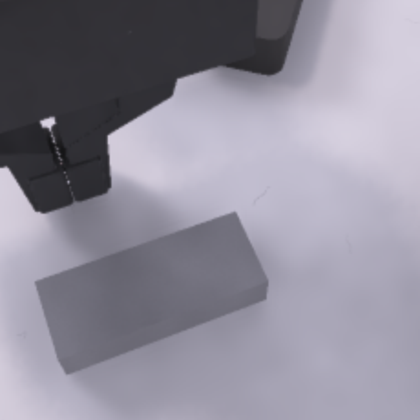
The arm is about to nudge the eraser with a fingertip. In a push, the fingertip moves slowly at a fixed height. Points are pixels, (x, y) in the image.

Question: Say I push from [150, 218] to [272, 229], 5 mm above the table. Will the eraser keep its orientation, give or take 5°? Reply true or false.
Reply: false
